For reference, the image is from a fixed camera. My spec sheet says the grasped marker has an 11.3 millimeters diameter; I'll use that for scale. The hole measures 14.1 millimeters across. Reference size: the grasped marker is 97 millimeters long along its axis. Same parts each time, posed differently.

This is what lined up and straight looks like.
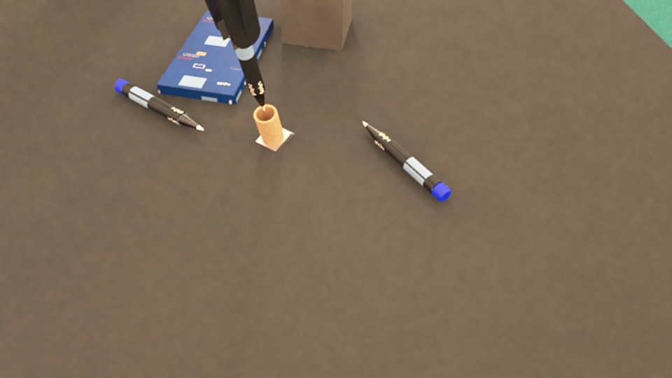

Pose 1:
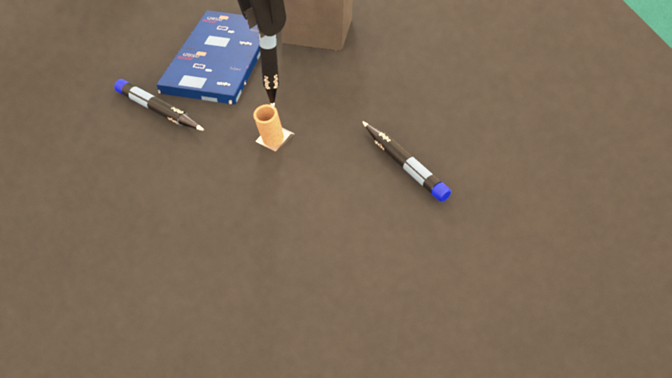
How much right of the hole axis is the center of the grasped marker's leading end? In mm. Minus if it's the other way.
6.6
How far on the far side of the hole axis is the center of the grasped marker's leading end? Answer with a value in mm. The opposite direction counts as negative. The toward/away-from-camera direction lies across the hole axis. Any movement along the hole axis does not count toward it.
3.0

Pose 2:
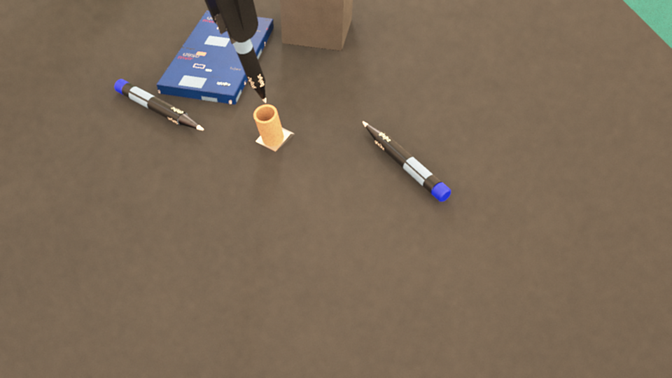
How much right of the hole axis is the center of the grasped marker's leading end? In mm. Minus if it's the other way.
2.6
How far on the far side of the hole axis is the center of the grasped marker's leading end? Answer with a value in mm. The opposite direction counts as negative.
1.2

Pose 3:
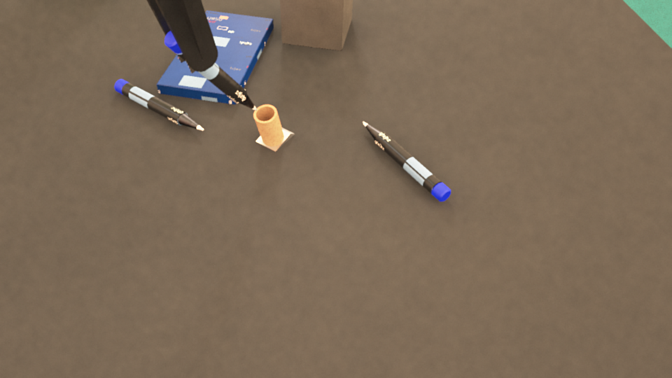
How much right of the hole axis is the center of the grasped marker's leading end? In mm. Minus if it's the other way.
-5.3
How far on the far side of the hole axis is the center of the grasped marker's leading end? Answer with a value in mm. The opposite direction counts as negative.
-1.7

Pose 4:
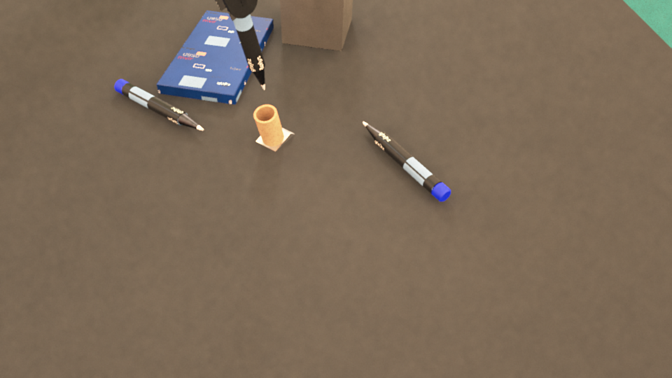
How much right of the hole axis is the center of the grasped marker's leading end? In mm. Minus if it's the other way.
4.9
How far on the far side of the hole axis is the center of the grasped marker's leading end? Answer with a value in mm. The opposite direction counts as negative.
1.8
